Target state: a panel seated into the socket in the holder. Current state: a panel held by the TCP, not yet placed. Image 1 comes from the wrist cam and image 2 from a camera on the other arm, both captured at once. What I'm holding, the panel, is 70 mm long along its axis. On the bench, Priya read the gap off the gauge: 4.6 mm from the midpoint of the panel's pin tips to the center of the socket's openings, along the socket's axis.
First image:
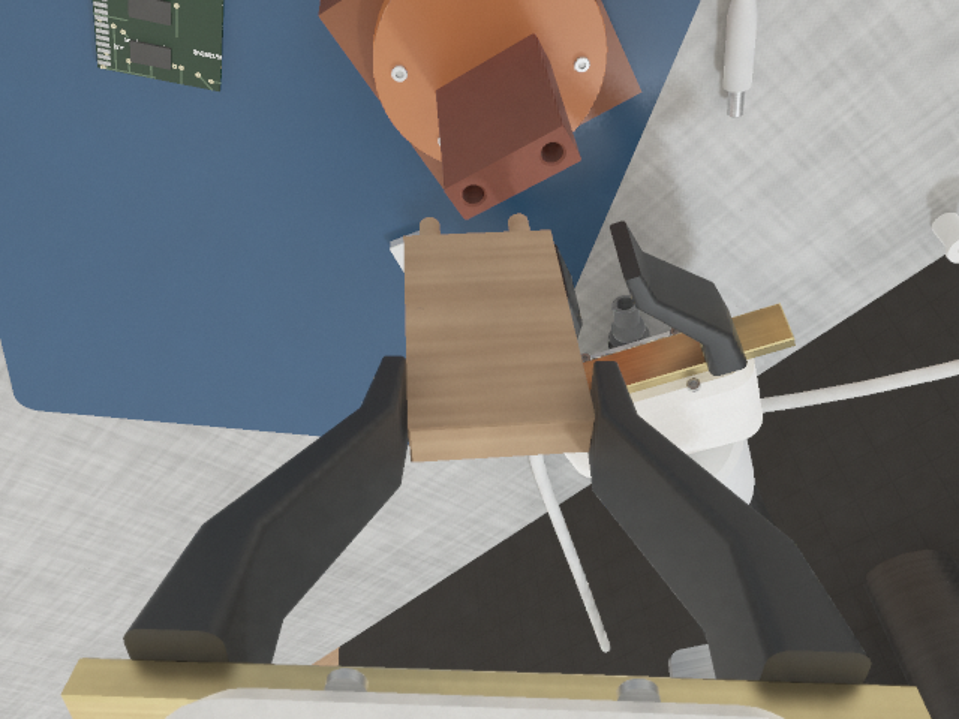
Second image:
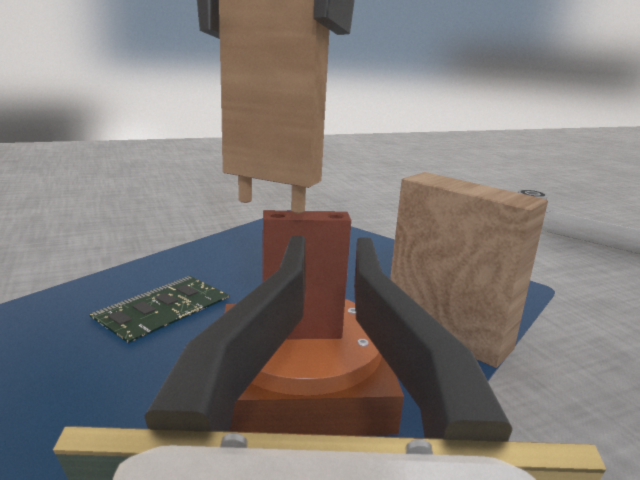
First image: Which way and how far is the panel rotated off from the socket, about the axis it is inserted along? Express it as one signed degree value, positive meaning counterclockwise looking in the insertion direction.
-30°
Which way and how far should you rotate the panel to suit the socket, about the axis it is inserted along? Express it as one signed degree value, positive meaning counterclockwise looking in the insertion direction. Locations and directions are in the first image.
+30°
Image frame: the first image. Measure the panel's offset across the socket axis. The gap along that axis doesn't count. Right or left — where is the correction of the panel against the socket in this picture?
Right
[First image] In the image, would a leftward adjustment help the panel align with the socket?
No
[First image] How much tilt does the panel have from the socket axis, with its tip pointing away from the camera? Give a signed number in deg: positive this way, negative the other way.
0
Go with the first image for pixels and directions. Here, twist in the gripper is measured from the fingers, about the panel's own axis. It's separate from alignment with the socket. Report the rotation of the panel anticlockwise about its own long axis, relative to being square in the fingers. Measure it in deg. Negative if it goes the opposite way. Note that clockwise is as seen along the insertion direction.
-1
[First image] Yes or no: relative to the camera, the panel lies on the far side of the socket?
Yes
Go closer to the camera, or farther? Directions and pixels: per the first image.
Closer.
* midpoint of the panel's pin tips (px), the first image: [473, 222]
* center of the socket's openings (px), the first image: [512, 175]
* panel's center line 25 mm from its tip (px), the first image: [482, 287]
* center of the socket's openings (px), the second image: [306, 215]
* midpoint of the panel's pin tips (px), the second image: [271, 206]
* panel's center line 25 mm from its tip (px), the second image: [272, 138]
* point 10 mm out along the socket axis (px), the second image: [307, 190]
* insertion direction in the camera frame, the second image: [-0.05, 0.93, 0.36]
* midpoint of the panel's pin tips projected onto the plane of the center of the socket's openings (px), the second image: [270, 218]
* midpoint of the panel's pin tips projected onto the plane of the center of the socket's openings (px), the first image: [472, 211]
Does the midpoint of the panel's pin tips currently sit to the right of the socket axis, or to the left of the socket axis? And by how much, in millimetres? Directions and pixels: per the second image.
left, 13.4 mm
